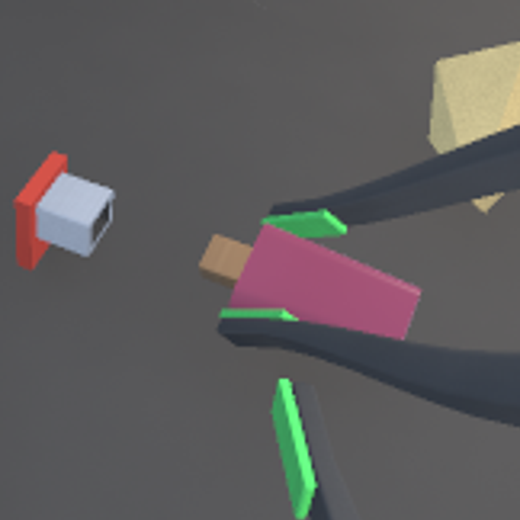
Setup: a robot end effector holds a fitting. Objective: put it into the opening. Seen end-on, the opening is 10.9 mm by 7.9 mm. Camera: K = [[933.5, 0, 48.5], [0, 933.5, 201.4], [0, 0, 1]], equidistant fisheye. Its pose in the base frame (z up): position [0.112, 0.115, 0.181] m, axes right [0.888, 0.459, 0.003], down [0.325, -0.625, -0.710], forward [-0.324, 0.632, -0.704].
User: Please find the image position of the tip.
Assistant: [207, 255]

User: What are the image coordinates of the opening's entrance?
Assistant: [100, 223]

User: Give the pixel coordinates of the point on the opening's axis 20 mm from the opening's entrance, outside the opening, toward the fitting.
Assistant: [175, 250]

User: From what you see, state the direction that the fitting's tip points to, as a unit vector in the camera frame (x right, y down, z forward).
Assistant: [-0.85, -0.31, 0.42]

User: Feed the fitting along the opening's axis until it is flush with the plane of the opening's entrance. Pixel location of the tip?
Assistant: [102, 217]

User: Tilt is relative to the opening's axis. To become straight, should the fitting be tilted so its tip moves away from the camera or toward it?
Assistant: It should be tilted so its tip moves toward the camera.

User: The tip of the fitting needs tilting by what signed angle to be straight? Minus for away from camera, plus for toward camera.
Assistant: +6°

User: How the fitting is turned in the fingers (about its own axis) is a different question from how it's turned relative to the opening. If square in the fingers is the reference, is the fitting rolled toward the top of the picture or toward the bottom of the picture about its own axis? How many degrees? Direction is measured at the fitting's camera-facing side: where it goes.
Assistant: Unclear from this view: probably between 10° up and 28° down. I'd look again from closer, or from another side.

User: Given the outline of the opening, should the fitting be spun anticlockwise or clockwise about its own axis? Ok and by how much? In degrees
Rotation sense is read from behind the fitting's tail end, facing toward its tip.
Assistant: Hard to tell from this view: somewhere between 48° clockwise and 11° clockwise. A closer look or another angle would help.

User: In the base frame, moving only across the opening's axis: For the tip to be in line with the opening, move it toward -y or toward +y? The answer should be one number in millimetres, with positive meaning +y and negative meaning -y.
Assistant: -1.2

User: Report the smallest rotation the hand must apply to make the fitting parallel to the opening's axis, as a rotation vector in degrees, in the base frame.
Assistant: [0, 4, 4]

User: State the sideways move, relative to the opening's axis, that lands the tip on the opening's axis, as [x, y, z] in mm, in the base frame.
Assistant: [0.0, -1.2, -1.1]
